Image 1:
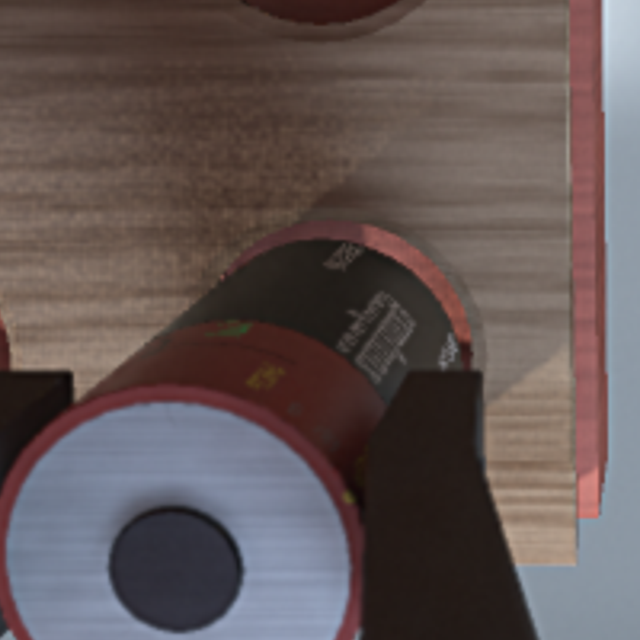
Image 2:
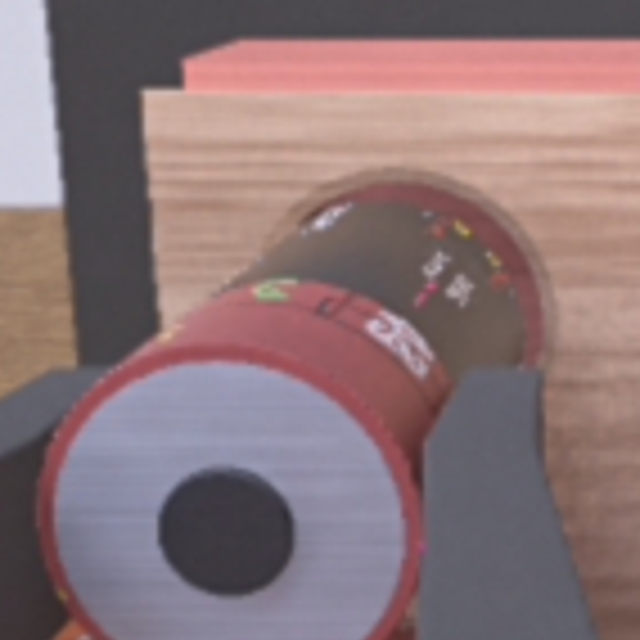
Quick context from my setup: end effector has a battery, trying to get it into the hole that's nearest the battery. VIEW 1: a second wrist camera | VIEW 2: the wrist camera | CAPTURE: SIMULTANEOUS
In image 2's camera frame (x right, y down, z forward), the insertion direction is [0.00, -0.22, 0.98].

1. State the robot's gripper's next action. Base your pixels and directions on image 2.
It's lined up and straight, so slide it straight in.
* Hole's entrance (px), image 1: [334, 356]
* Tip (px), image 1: [328, 369]
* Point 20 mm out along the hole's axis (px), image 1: [297, 404]
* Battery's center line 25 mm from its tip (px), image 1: [279, 434]
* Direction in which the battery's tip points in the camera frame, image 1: [0.00, -0.21, 0.98]
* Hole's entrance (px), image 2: [402, 320]
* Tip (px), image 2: [387, 334]
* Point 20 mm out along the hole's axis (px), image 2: [364, 367]
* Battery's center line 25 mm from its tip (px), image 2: [335, 398]
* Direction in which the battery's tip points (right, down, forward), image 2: [0.00, -0.22, 0.98]
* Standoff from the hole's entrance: 6.0 mm
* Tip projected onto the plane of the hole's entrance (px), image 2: [398, 321]
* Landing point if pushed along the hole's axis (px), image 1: [338, 355]
